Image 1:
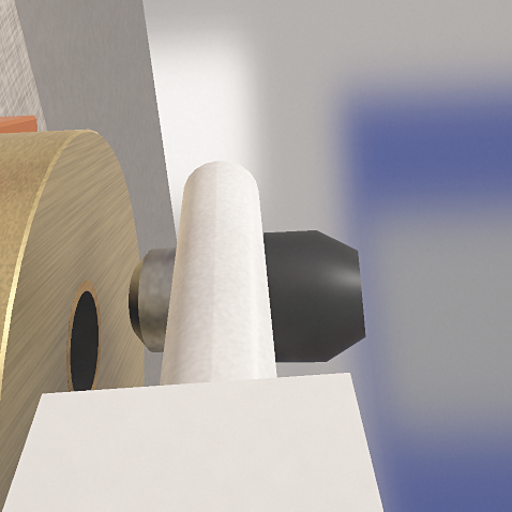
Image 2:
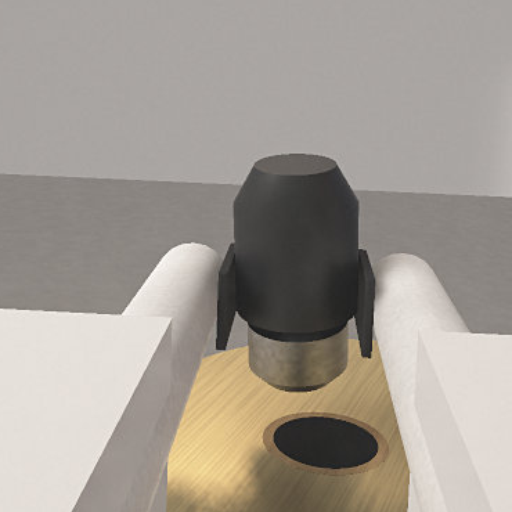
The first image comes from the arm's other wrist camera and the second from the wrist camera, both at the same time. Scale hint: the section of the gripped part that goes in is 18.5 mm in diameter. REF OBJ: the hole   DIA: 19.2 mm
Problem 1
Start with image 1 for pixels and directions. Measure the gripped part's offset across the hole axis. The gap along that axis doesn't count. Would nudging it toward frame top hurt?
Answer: Yes

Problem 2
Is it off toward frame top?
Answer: Yes

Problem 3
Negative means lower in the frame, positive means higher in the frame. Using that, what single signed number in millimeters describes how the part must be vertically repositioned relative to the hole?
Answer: -7.7 mm

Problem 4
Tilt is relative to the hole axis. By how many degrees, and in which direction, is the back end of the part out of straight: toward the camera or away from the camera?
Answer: 8°, toward the camera

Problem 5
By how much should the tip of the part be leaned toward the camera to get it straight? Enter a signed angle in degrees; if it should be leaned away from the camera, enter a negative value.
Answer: 8°
